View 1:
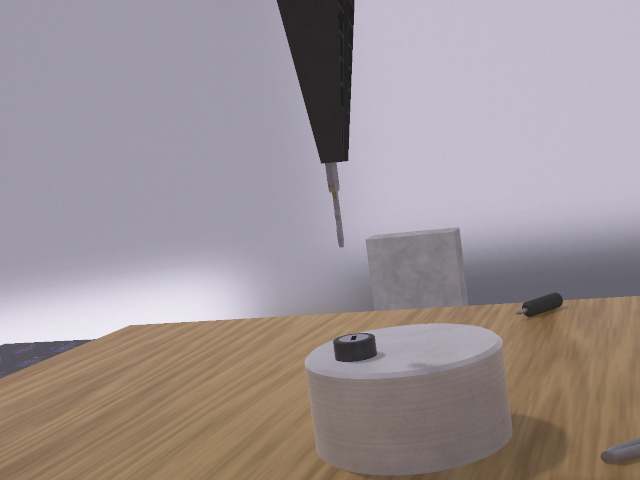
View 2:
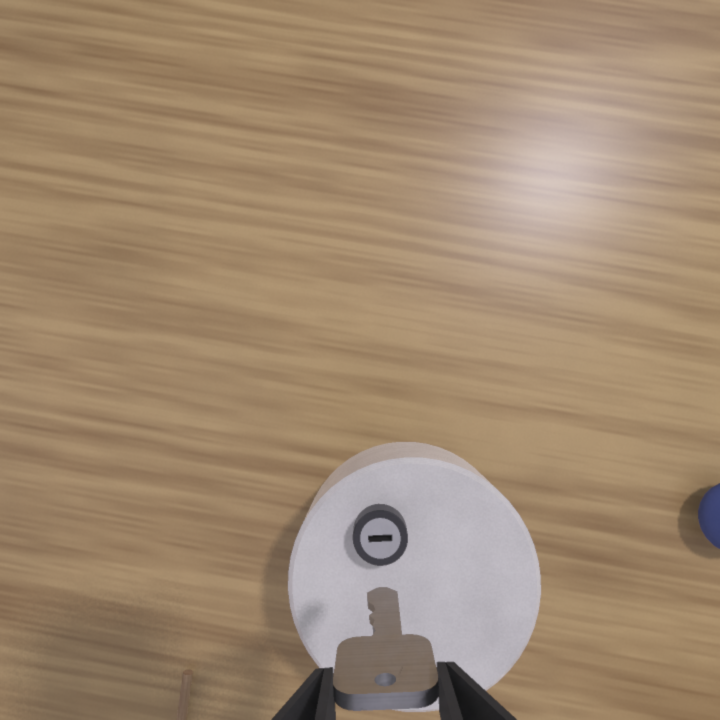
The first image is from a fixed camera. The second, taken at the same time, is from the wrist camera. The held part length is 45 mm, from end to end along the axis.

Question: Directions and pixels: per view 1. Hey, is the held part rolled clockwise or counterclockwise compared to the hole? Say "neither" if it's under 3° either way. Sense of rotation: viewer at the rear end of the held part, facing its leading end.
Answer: neither

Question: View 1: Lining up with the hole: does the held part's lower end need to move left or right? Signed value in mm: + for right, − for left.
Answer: 0.1

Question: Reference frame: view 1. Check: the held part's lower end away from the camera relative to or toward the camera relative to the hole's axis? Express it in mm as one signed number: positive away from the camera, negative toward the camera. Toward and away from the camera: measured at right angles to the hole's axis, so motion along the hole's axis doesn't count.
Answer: -0.1
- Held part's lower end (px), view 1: (341, 247)
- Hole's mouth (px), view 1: (353, 338)
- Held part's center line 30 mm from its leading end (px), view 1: (333, 181)
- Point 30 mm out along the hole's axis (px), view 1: (345, 273)
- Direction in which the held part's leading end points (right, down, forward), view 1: [0.13, 0.99, 0.10]
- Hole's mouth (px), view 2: (380, 538)
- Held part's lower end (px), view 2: (382, 590)
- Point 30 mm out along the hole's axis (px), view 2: (381, 572)
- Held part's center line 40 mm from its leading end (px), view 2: (385, 684)
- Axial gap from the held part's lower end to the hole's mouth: 42.4 mm
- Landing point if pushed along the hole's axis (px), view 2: (380, 538)
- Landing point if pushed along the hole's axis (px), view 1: (353, 338)
